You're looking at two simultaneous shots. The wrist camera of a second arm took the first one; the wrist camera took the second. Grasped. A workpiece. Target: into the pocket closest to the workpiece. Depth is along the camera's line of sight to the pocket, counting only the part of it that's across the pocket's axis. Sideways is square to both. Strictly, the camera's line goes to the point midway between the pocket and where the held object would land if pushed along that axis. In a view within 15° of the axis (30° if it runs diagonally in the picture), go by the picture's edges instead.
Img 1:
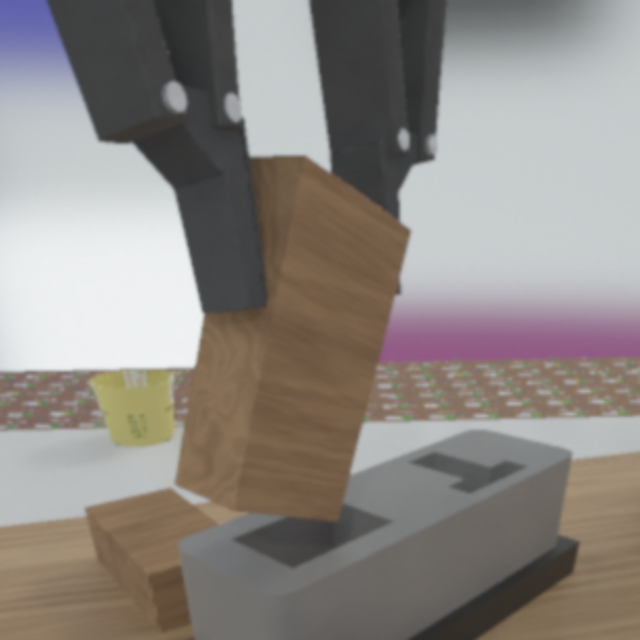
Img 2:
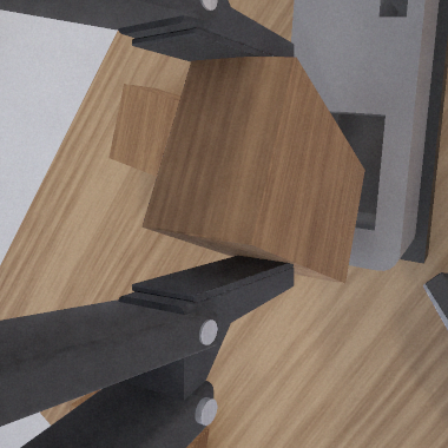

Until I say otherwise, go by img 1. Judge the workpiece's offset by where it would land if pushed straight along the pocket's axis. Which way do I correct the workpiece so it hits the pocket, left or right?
right
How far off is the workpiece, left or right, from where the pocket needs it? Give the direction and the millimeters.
16.3 mm left
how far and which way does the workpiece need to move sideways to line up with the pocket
16.3 mm right
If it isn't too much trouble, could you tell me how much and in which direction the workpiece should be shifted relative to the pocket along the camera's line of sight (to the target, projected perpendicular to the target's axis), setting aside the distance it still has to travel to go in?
9.6 mm away from the camera
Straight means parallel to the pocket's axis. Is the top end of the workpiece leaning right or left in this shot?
Right.
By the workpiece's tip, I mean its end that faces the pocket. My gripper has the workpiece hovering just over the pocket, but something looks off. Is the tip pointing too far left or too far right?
Too far left.
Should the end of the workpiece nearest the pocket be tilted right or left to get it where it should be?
right
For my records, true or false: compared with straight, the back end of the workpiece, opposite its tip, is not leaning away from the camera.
False
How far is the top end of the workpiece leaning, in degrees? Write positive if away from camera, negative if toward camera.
+14°
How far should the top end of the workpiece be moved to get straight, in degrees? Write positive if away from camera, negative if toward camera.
-14°
